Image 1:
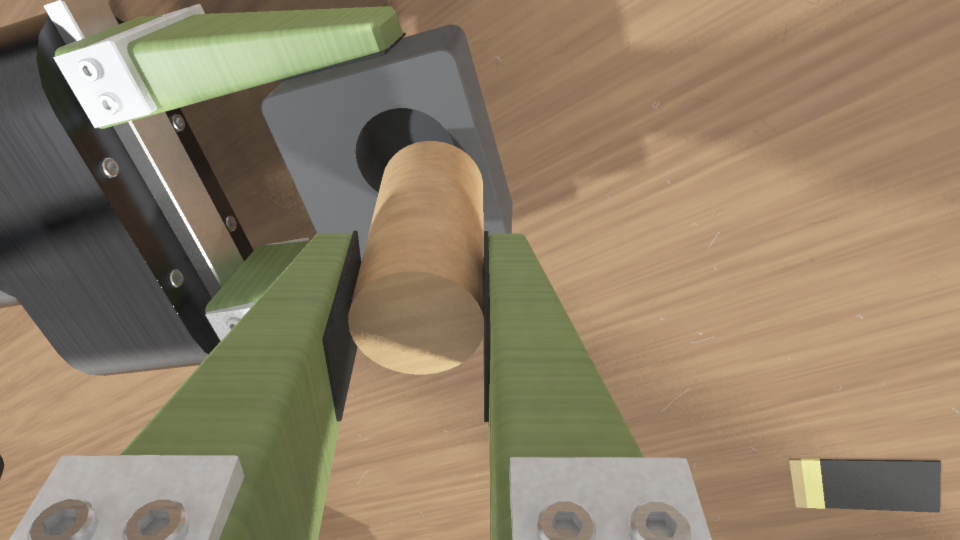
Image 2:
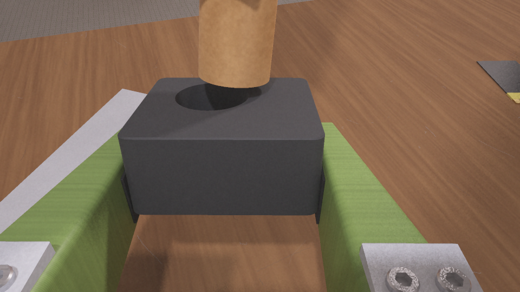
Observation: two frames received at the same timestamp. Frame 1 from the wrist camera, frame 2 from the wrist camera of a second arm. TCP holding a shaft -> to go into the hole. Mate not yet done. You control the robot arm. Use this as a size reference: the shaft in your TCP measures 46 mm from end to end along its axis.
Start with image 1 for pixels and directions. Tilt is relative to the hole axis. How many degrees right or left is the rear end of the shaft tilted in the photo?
5° right.
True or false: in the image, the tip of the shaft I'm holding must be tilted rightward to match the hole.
True
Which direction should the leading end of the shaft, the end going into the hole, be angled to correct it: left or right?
right
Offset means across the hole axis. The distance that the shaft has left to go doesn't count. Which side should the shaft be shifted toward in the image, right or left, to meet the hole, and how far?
Left, 7.8 mm
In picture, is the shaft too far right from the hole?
Yes
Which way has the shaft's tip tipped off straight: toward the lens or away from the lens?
Toward the lens, by 3°.
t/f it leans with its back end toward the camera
false
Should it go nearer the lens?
Yes
